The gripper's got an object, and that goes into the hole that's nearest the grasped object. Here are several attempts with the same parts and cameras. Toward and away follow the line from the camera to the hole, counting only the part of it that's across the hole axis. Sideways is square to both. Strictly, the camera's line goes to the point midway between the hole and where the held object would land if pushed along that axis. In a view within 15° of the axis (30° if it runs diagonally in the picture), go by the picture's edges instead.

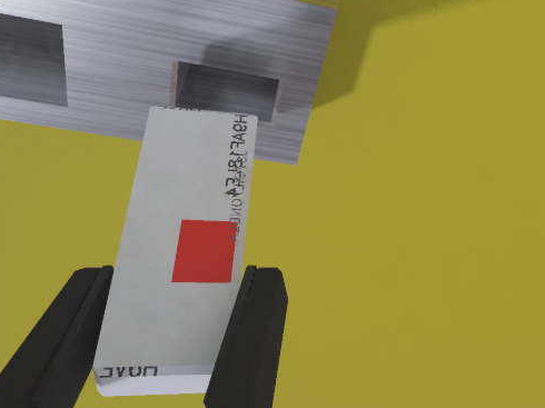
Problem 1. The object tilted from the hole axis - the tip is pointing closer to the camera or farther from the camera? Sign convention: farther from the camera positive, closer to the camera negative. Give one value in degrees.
-7
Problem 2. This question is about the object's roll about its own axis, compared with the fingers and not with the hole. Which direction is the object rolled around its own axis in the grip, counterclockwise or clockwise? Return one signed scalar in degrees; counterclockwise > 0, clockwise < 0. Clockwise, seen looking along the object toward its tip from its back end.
-19
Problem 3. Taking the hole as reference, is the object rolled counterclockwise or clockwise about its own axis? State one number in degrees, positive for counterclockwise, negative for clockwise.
0
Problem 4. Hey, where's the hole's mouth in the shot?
(225,96)

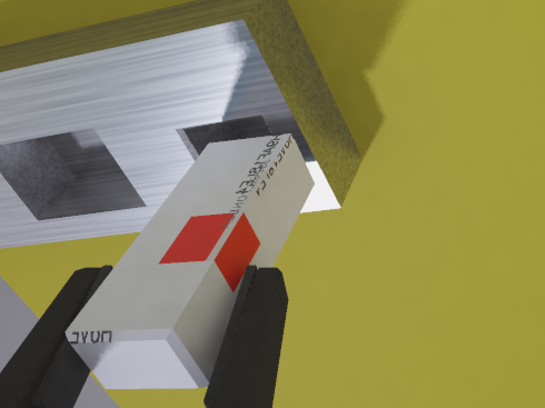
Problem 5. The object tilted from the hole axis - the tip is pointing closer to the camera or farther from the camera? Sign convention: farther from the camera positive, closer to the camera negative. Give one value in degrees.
+1
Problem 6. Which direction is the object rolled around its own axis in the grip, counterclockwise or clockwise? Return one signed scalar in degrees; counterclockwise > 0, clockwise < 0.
+15
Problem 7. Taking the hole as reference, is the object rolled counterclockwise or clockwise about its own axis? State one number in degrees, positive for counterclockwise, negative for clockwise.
-3
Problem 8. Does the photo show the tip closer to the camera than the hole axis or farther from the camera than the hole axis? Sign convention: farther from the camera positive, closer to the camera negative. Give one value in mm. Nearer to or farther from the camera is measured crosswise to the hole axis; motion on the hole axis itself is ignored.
-6
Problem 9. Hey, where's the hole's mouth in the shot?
(234,151)

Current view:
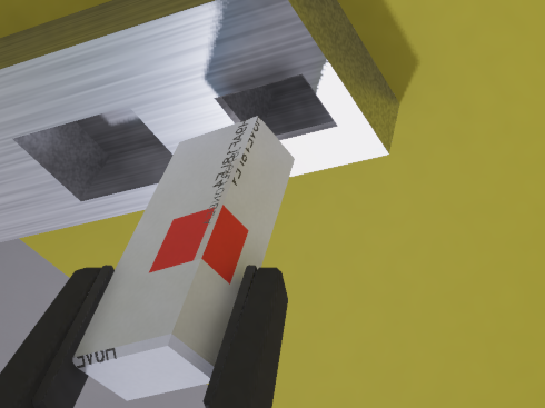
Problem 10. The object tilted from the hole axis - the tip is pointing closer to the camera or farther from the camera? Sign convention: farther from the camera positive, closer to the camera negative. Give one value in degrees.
+2
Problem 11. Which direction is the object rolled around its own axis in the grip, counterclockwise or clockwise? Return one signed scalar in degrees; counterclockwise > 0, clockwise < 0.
+24
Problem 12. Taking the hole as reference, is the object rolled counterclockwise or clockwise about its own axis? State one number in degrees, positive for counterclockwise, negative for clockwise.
+3
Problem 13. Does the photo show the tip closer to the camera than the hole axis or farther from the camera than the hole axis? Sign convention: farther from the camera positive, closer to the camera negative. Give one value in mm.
+5
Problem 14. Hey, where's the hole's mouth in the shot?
(276,112)

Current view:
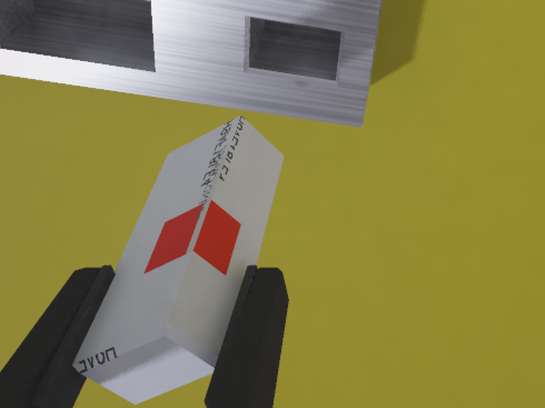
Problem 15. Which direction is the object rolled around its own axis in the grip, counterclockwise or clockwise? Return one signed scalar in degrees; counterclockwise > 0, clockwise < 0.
+31
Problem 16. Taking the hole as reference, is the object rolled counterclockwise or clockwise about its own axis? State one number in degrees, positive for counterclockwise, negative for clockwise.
+42
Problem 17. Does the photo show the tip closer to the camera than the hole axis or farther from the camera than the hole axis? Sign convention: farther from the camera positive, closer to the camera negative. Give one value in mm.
+15
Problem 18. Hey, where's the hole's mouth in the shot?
(293,52)

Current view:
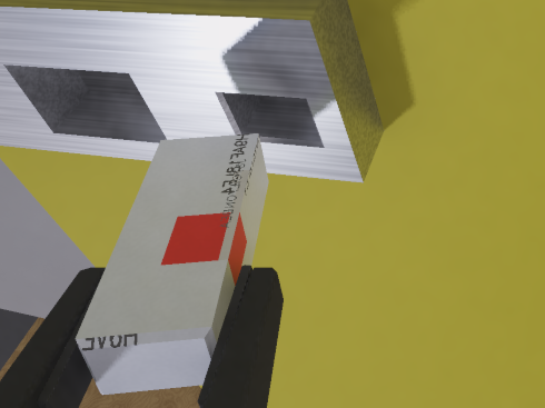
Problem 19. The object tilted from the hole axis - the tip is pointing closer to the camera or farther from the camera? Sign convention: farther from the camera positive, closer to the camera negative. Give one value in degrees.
+18
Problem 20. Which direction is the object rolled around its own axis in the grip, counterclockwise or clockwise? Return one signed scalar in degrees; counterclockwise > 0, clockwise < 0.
0
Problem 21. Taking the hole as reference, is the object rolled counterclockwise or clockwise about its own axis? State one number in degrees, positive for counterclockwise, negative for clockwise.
-6
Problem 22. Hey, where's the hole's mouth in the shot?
(270,120)

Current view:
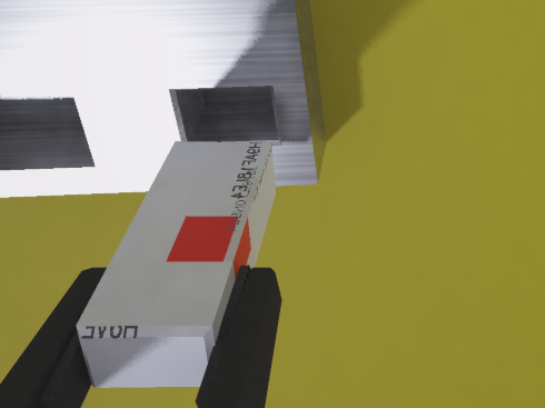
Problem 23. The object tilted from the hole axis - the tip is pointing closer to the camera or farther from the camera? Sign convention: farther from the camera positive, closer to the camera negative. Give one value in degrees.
0
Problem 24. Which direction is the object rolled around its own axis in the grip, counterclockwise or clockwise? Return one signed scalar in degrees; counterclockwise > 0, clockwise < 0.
-4
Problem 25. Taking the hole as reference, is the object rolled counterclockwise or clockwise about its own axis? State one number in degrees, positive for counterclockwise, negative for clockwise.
-4
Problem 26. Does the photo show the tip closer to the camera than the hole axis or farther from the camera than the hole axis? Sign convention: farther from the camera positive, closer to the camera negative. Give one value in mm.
+5
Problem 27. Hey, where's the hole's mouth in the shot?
(226,118)

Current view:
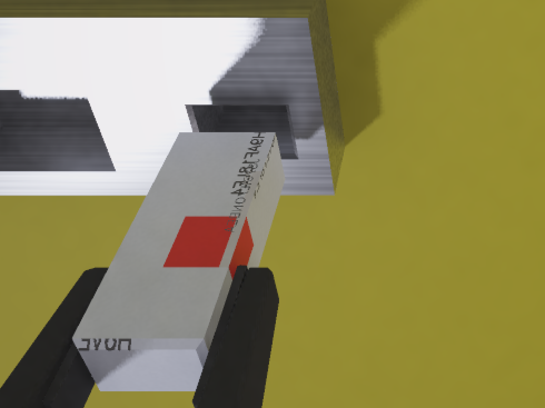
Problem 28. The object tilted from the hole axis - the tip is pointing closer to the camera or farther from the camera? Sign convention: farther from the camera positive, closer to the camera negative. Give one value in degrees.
0
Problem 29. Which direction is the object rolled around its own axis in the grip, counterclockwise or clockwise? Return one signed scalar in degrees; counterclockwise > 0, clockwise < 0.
0
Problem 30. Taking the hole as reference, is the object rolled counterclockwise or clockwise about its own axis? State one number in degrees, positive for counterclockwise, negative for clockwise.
0
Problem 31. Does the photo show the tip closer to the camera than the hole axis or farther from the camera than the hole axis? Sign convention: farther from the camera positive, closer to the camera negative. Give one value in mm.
0
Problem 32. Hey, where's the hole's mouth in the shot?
(243,132)

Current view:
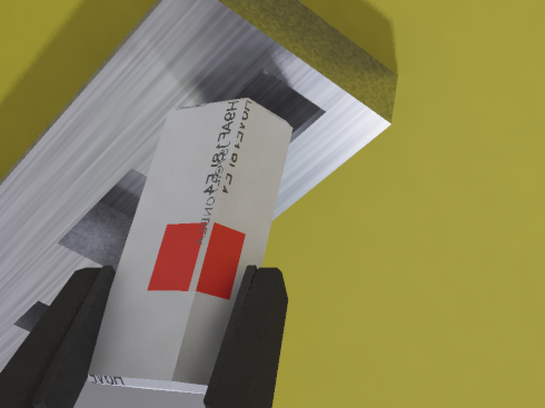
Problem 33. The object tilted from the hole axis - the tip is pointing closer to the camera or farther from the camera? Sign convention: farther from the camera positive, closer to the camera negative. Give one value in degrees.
-26
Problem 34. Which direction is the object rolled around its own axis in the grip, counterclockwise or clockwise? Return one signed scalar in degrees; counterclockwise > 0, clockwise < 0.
+25
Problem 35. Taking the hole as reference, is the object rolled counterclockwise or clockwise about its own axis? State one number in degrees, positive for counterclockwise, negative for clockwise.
-21
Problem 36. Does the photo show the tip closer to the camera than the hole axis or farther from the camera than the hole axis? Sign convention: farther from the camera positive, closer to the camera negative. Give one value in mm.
-3
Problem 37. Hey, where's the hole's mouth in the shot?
(262,120)
